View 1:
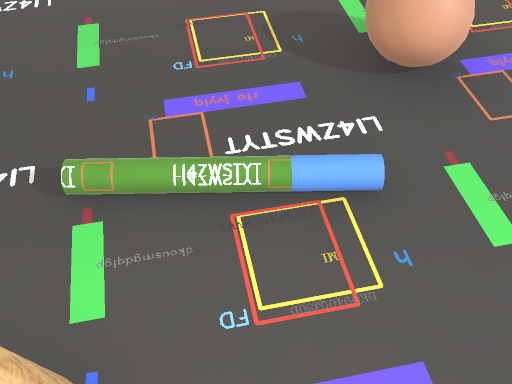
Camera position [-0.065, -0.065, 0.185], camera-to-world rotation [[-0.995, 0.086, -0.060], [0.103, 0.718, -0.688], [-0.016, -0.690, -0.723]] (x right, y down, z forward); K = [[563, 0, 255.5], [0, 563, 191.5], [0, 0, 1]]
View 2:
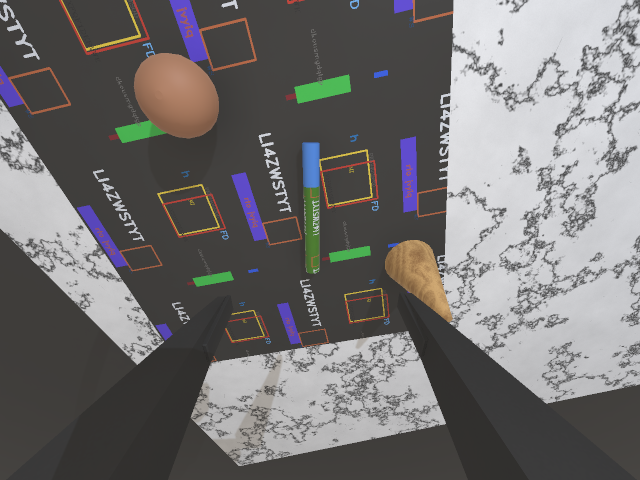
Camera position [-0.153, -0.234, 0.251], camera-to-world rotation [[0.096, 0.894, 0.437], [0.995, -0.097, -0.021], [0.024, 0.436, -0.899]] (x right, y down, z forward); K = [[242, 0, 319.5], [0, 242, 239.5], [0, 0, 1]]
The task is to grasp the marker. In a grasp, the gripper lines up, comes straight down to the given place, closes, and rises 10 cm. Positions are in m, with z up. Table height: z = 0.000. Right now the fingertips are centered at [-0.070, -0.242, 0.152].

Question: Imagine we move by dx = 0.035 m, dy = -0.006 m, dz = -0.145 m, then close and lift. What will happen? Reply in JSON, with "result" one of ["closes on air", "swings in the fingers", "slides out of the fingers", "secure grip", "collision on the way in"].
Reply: {"result": "secure grip"}

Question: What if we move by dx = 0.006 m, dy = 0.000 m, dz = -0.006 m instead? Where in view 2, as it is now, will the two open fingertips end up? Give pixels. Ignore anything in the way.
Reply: [238, 303] and [394, 300]

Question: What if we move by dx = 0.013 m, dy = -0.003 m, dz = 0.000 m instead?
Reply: [233, 321] and [391, 318]
